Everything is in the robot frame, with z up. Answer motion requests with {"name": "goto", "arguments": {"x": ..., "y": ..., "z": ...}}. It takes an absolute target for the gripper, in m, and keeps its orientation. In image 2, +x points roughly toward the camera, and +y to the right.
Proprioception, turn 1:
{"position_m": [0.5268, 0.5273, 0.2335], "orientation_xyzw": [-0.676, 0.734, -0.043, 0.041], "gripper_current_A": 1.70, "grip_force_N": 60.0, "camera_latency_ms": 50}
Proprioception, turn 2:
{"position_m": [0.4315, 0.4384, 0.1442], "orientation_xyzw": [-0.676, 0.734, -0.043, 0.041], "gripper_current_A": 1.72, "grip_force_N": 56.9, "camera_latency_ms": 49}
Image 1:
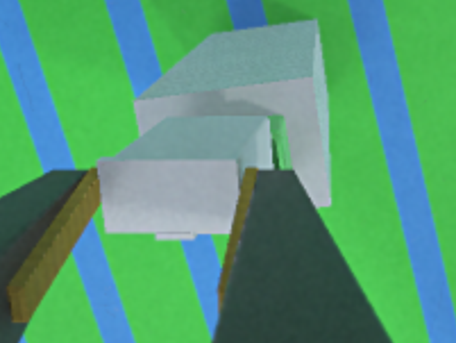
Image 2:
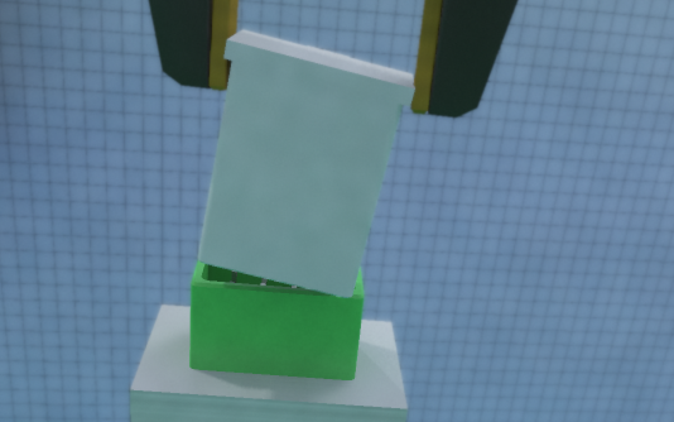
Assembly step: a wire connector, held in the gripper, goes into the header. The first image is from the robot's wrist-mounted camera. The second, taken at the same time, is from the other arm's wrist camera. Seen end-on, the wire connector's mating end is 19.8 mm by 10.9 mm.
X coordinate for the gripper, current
0.4315
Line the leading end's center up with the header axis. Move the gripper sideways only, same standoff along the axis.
{"name": "goto", "arguments": {"x": 0.4251, "y": 0.4381, "z": 0.1442}}
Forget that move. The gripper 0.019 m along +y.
{"name": "goto", "arguments": {"x": 0.4315, "y": 0.4574, "z": 0.1442}}
